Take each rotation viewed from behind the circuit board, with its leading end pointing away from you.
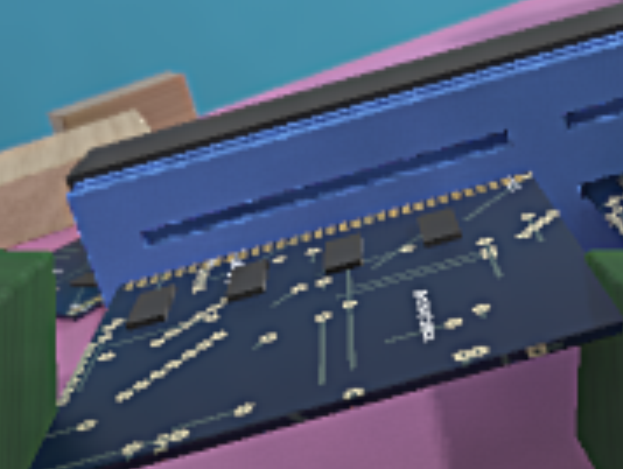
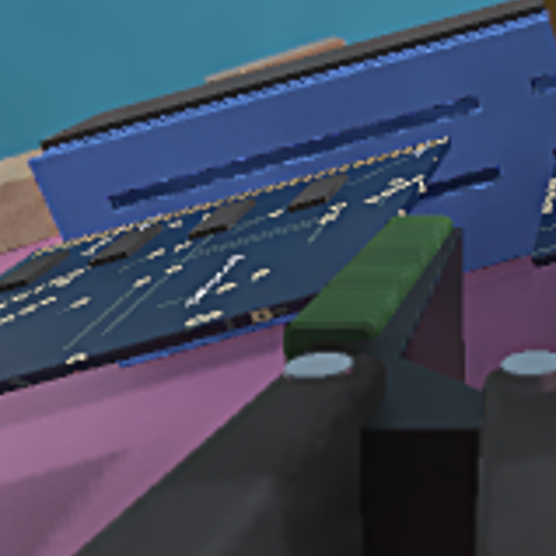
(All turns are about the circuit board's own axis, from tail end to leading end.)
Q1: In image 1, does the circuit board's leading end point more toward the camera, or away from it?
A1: Away
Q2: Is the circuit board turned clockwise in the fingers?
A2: No
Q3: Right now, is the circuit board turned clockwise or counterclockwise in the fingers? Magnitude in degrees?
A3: Counterclockwise, 16.6 deg
